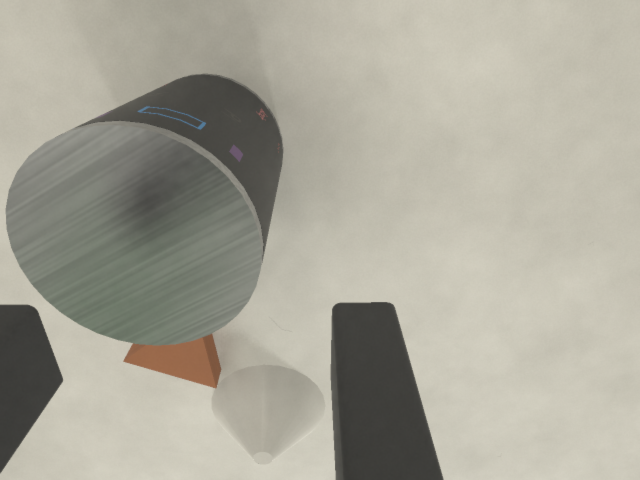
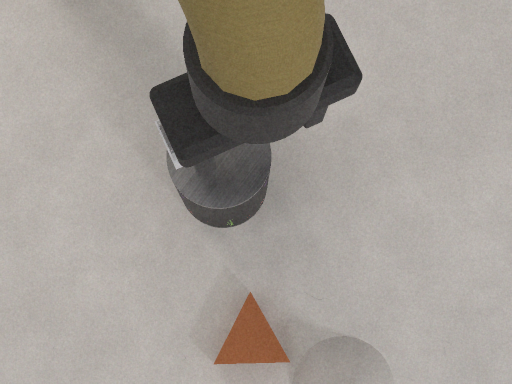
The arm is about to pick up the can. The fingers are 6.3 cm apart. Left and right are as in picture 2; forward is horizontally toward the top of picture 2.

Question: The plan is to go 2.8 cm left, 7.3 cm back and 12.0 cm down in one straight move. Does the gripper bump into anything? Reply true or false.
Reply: true
